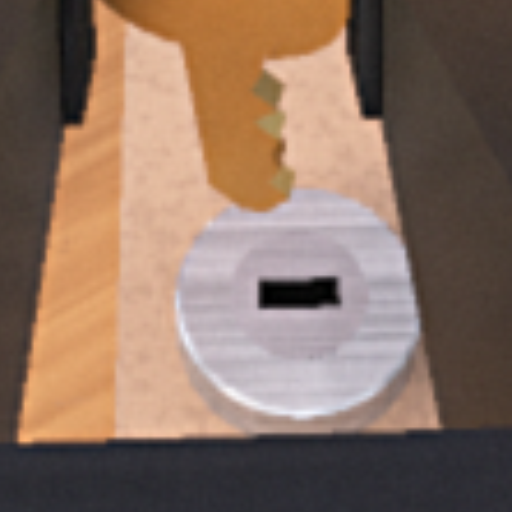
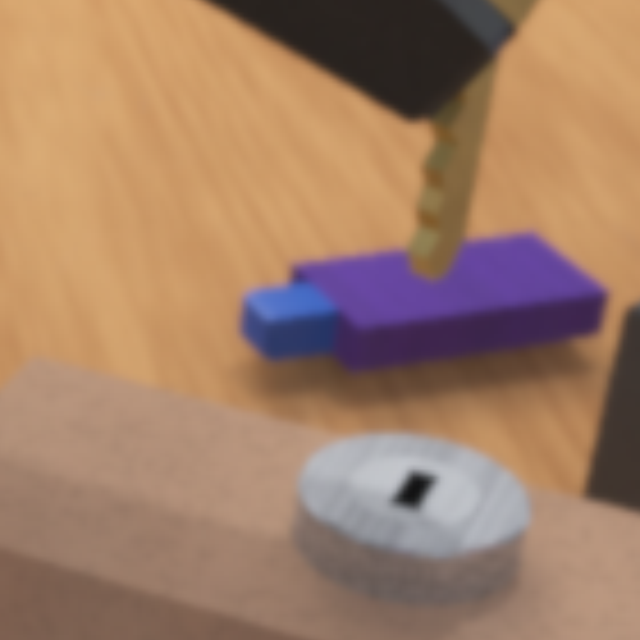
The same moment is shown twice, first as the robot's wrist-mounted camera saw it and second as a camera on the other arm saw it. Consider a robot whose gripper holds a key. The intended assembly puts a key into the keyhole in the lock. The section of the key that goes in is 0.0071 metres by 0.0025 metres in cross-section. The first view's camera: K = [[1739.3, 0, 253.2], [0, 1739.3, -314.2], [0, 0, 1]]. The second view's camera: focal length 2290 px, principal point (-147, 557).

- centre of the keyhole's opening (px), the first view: (299, 293)
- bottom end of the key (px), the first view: (256, 198)
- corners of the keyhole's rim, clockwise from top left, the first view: (257, 279), (338, 277), (340, 307), (259, 309)
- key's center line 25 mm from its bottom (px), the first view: (226, 20)
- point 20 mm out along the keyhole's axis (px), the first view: (303, 176)
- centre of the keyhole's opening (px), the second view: (414, 490)
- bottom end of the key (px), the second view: (429, 275)
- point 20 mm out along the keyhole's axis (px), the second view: (445, 315)
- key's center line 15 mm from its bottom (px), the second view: (456, 127)
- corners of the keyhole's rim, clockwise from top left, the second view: (410, 469), (439, 476), (418, 511), (388, 503)
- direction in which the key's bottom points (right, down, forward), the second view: [-0.05, 0.88, 0.48]
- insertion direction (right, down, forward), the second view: [-0.02, 0.83, 0.55]
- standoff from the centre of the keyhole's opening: 22 mm
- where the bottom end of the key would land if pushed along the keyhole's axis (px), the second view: (396, 464)
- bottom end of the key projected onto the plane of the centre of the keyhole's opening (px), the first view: (256, 325)

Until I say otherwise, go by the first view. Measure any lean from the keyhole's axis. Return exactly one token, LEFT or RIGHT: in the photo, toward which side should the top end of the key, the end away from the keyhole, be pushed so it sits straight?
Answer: RIGHT

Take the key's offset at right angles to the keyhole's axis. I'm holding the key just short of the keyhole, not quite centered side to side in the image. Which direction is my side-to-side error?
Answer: Leftward.

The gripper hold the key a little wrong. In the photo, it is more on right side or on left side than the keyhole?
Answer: Left side

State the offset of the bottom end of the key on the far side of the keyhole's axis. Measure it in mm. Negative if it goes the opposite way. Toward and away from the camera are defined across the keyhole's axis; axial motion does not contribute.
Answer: -3

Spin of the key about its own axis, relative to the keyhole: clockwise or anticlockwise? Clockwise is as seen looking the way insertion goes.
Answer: clockwise

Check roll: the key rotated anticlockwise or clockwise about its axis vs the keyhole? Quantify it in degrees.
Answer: clockwise, 16.3°
